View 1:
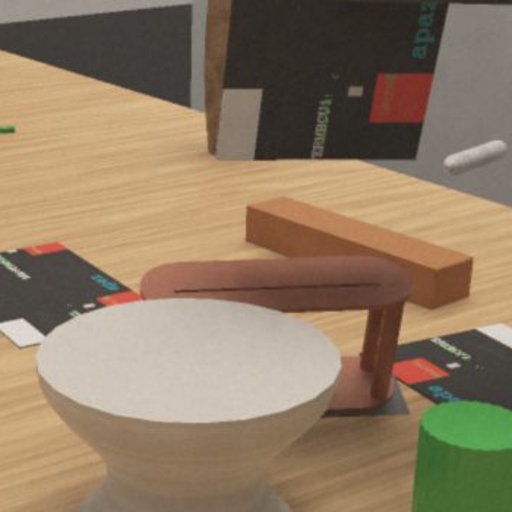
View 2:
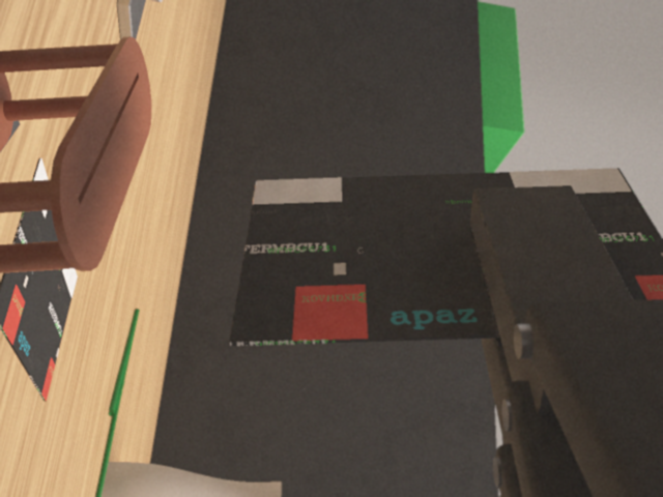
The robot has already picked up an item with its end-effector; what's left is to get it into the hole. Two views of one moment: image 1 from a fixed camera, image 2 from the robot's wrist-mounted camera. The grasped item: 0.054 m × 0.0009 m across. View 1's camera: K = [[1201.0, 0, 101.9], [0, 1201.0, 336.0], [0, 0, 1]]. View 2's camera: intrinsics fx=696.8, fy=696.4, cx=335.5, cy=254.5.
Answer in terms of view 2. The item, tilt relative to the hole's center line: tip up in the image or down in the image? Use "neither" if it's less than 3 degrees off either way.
neither
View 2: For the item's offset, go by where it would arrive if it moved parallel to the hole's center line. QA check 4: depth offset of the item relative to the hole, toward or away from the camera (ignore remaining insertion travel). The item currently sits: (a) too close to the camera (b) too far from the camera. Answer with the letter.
b
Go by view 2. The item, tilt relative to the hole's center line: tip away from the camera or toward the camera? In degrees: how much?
away, 2 degrees
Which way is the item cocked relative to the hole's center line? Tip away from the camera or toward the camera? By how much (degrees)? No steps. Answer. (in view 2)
away, 2 degrees
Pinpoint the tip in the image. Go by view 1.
(316, 160)
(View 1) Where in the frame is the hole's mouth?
(277, 287)
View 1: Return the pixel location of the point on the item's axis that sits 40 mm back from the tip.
(339, 14)
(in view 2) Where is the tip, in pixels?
(244, 251)
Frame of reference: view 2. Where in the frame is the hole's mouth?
(113, 128)
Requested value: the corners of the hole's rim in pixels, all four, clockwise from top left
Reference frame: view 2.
(137, 73), (138, 78), (81, 201), (79, 195)
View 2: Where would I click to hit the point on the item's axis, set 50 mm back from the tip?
(485, 243)
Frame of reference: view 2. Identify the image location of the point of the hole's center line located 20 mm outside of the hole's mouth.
(212, 122)
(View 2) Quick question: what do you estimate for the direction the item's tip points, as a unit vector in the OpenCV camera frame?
[-1.00, 0.03, 0.03]
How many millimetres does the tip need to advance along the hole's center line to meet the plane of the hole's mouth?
24.4 mm
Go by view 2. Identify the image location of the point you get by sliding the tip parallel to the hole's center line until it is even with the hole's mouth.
(127, 258)
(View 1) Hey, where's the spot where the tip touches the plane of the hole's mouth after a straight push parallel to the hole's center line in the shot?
(306, 238)
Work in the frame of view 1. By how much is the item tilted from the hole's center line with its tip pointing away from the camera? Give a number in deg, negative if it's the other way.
-1
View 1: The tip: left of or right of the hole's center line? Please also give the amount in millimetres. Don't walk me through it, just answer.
right, 6.3 mm
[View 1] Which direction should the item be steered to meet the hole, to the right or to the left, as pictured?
It should be steered to the left.
